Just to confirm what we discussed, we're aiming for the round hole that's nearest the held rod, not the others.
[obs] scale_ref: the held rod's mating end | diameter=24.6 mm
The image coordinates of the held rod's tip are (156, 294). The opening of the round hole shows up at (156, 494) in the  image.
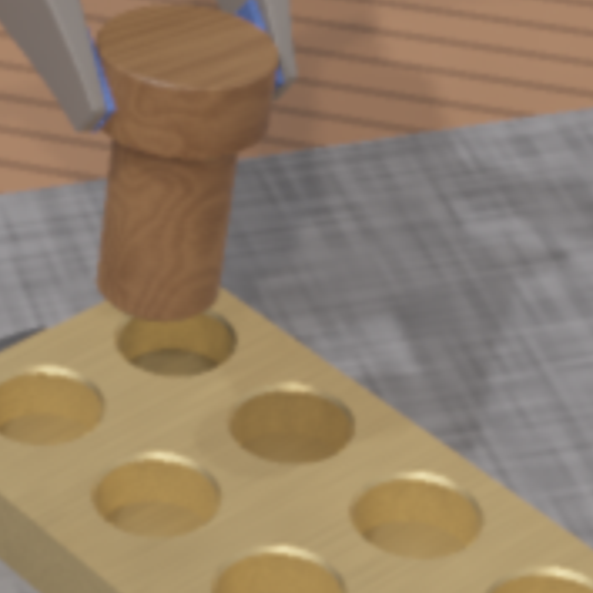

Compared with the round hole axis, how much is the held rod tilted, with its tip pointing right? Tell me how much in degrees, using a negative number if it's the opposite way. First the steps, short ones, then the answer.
Tip at (156, 294)
50 mm back along its center line: (184, 72)
If it were straight, that would be at (164, 84)
The difference has a component of 19.2 px right
At about 5.3 px/mm, that's 19.2 / 5.3 = 3.6 mm
Its tail end leans asin(3.6 / 50) = 4° that way, so its tip points left
So: -4
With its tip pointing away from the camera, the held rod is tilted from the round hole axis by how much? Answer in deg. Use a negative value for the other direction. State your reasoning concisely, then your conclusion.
If it were straight, the held rod would be seen about 53° from end-on
It's seen about 59° from end-on
Its tail end leans 59 - 53 = 6° farther from the camera, so its tip points closer to the camera
So: -6
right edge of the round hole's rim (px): (217, 497)
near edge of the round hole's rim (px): (154, 534)
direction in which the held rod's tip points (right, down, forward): [-0.03, 0.83, 0.56]
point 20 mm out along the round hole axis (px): (159, 421)
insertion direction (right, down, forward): [0.05, 0.77, 0.63]
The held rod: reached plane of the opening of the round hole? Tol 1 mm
no
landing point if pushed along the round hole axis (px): (148, 497)
